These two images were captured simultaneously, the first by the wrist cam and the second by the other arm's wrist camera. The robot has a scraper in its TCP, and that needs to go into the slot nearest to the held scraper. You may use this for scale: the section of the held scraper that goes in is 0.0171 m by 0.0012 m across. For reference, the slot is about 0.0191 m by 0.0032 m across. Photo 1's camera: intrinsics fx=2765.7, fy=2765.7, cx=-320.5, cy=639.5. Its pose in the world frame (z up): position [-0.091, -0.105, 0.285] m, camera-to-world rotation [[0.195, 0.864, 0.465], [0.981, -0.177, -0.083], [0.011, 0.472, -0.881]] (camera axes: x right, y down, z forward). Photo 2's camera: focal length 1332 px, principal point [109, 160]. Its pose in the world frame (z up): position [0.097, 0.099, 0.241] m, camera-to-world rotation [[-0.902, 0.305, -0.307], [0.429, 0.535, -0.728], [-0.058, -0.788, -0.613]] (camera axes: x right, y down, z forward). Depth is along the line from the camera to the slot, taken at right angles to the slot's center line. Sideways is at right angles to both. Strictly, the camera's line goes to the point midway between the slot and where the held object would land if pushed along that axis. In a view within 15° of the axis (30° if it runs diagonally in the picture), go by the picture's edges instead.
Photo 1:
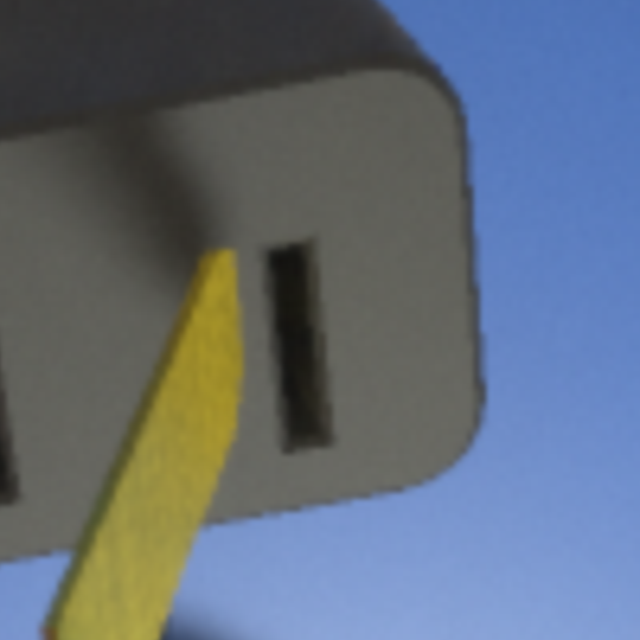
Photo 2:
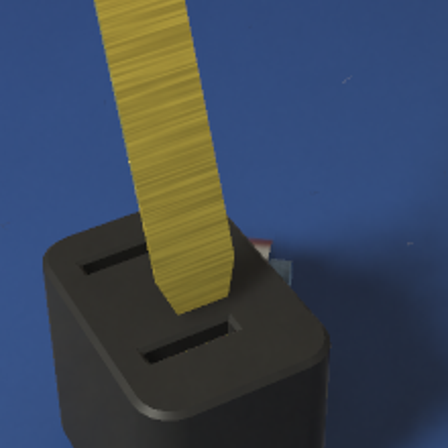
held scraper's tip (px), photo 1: [235, 306]
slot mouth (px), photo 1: [297, 346]
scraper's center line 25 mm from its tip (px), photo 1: [184, 432]
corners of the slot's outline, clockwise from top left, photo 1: [269, 252], [306, 245], [324, 438], [289, 444]
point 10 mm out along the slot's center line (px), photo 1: [321, 390]
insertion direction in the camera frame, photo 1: [-0.01, -0.47, 0.88]
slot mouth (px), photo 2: [189, 339]
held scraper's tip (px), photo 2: [202, 304]
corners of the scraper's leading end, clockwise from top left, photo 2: [176, 313], [226, 295], [227, 296], [178, 314]
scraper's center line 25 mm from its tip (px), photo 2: [178, 190]
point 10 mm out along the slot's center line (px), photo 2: [188, 302]
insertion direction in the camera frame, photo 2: [0.06, 0.79, 0.61]
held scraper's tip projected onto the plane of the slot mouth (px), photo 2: [202, 311]
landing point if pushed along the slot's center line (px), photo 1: [231, 298]

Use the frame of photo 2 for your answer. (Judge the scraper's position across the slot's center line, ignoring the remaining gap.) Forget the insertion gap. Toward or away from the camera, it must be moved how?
Toward the camera

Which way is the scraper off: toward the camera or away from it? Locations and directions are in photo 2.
Away from the camera, 7.5 mm.

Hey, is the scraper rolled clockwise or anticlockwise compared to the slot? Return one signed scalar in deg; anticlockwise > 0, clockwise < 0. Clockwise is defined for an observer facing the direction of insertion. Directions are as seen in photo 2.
-1

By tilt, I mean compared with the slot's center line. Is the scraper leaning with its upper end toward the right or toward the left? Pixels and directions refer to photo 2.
Its upper end is leaning toward the left.

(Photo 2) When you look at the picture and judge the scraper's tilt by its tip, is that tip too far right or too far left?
The tip is too far right.

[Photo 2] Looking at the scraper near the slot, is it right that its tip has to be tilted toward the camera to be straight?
No

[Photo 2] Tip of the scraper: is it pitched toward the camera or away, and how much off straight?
Toward, 18°

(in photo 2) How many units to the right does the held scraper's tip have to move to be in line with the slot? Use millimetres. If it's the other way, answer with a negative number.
-2.7

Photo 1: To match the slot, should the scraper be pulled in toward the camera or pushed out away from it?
Pushed out
